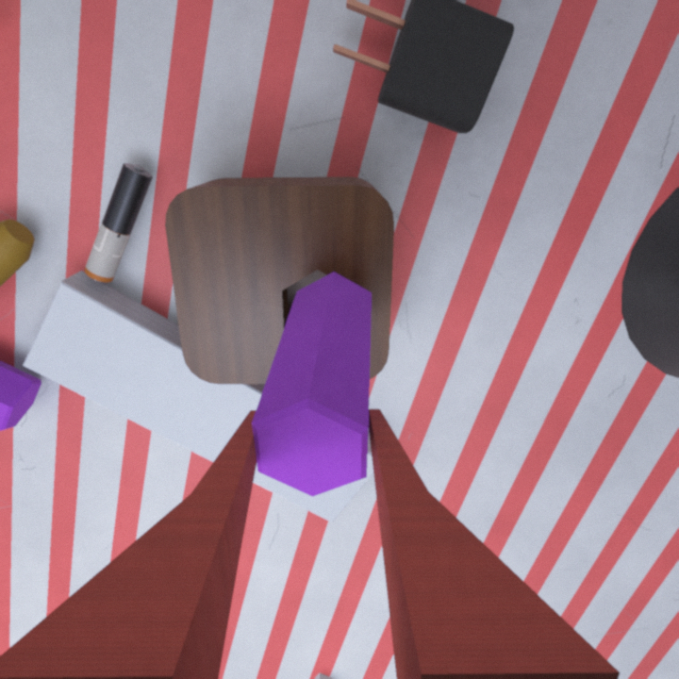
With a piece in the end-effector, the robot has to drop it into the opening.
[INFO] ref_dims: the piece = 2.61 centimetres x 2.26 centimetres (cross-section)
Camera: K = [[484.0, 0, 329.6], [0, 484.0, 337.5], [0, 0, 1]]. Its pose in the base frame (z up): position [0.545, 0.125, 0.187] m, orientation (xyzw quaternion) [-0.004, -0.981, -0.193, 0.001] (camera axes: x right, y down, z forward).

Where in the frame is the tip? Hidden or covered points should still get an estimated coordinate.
[334, 309]
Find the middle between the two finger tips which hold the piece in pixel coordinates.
[315, 416]
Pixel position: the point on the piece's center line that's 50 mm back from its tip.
[317, 410]
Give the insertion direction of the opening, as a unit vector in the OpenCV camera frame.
[0.00, -0.38, 0.93]
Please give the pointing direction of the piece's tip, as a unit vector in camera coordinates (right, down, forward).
[0.08, -0.50, 0.86]
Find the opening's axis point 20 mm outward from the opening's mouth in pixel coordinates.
[316, 332]
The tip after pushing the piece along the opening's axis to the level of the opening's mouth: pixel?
[334, 301]
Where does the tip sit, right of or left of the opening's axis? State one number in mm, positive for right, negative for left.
5.2
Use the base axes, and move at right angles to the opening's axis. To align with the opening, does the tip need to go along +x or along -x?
+x
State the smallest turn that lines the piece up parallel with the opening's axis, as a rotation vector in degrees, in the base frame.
[8, -5, 0]
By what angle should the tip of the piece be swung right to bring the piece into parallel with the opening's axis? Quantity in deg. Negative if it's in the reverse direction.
-5
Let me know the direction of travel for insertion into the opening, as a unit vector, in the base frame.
[0.00, 0.00, -1.00]
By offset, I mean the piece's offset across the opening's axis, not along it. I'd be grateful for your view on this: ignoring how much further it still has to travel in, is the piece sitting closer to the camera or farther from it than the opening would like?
closer
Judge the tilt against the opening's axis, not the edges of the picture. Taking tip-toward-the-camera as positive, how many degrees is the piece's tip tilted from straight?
8 degrees
